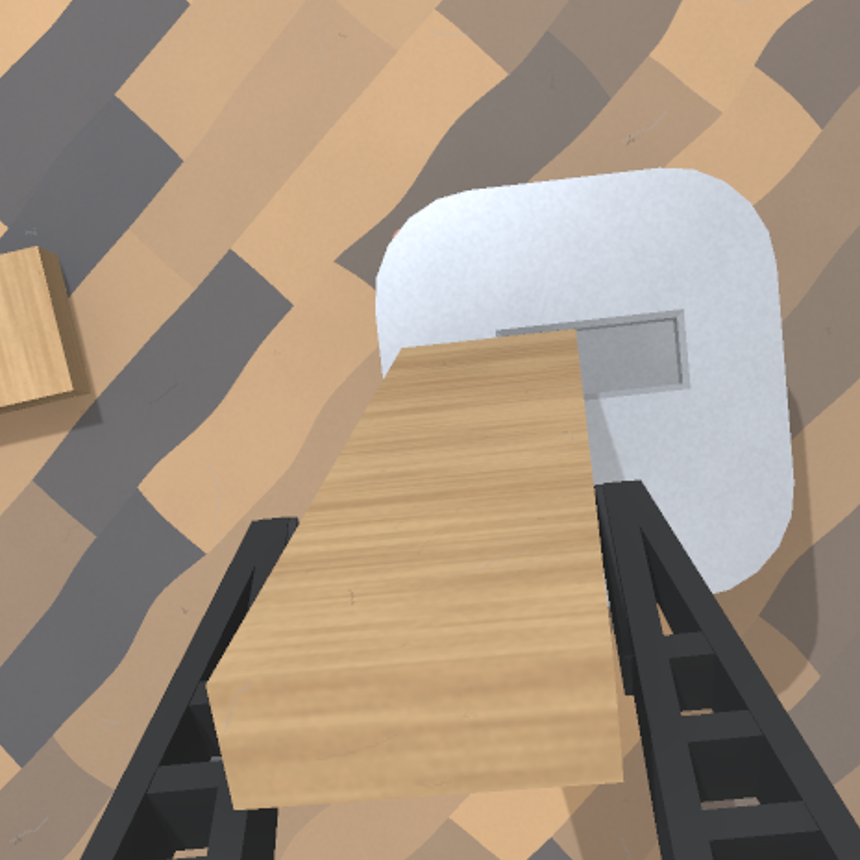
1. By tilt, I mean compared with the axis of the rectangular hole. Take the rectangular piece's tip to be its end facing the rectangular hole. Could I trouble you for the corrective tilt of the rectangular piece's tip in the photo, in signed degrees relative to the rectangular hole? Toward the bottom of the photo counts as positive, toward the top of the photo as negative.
+16.4°
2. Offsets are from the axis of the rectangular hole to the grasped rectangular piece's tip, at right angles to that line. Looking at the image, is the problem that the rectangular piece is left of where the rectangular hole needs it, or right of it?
It's left of it.
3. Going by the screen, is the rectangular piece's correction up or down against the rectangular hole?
The correction is up on the screen.
